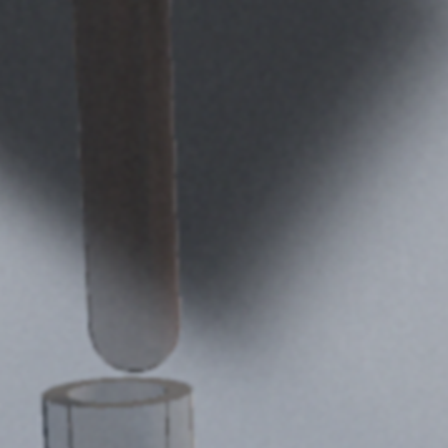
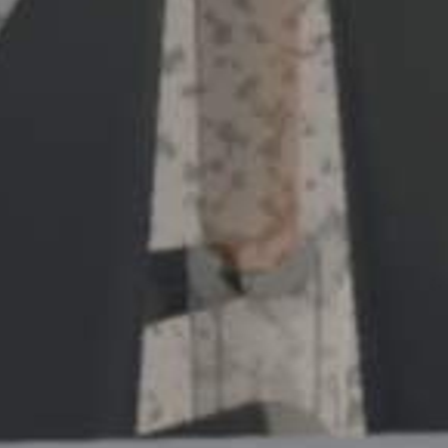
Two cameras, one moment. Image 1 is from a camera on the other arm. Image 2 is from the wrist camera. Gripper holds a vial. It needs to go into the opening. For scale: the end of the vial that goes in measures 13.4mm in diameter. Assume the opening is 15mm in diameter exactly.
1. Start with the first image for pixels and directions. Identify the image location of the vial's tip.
(136, 371)
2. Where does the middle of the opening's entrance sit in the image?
(117, 391)
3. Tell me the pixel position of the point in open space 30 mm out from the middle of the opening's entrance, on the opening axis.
(108, 188)
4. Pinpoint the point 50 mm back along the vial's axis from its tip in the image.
(121, 14)
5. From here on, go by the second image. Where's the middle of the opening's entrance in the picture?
(268, 258)
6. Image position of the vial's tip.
(249, 257)
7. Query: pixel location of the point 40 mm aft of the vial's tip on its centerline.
(247, 16)
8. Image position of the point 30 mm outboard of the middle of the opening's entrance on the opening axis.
(268, 85)
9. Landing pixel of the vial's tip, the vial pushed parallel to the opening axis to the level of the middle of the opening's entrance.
(249, 276)
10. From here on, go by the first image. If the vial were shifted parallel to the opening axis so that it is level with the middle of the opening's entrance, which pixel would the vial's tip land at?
(137, 395)
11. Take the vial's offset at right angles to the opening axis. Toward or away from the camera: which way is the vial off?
Toward the camera
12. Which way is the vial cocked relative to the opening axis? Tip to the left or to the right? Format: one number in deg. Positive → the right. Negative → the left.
0.0
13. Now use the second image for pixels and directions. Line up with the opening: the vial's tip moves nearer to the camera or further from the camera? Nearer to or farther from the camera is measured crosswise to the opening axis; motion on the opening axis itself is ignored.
Further
